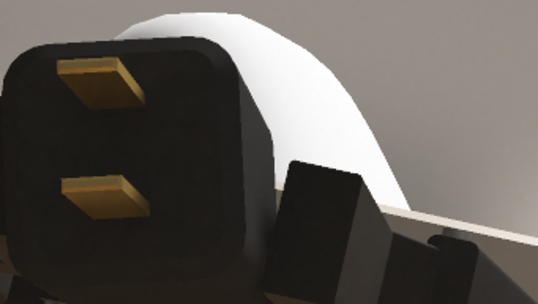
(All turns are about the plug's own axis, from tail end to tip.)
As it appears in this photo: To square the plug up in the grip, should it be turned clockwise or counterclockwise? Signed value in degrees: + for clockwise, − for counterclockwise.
16
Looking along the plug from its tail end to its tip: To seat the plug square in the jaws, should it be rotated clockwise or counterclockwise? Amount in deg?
counterclockwise, 16°
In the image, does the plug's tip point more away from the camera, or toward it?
toward
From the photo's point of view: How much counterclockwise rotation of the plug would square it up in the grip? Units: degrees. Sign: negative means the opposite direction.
-16
